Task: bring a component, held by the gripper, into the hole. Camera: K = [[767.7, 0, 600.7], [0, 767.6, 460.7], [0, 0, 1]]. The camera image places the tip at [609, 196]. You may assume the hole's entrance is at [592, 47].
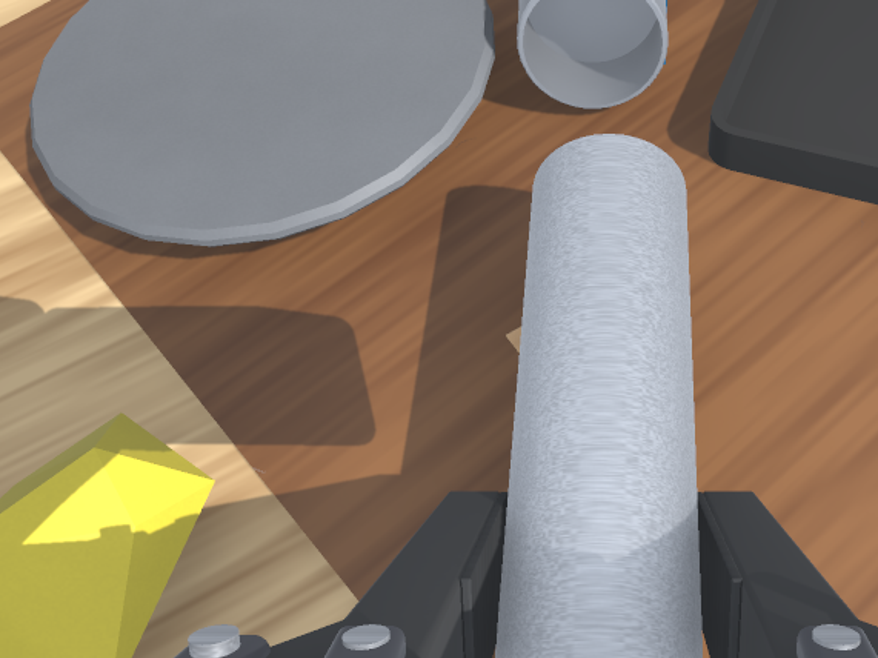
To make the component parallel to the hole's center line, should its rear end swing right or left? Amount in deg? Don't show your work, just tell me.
Right, 2°
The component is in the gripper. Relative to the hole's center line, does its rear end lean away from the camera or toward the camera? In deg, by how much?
Toward, 1°
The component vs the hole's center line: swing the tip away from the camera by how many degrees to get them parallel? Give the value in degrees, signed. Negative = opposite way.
-1
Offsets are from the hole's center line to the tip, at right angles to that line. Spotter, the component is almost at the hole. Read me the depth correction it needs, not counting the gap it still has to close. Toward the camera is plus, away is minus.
+1.7 mm
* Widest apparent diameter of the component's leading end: 153 px
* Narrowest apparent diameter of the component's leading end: 114 px
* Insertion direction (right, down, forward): [-0.01, -0.91, 0.42]
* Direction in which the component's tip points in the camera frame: [0.02, -0.90, 0.44]
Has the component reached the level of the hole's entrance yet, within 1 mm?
No
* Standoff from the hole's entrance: 45.5 mm
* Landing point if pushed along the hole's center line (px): [607, 53]
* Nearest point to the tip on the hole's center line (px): [592, 190]
